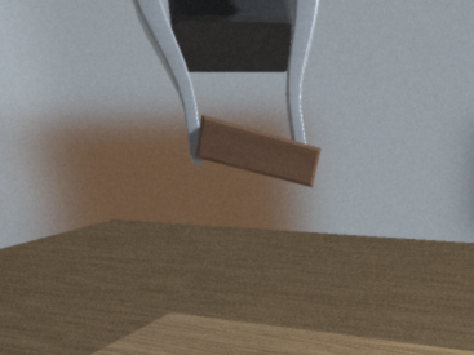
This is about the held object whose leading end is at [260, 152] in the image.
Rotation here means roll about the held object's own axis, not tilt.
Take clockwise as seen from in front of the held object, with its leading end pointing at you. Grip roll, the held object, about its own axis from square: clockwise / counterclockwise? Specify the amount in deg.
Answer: Clockwise, 17°
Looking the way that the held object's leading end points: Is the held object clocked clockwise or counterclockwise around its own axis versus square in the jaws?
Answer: Counterclockwise
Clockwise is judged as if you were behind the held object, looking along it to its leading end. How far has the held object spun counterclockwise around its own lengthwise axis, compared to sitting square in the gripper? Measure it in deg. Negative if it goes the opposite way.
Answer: 17
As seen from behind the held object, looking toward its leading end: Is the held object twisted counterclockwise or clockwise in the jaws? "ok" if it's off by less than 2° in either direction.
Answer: Counterclockwise
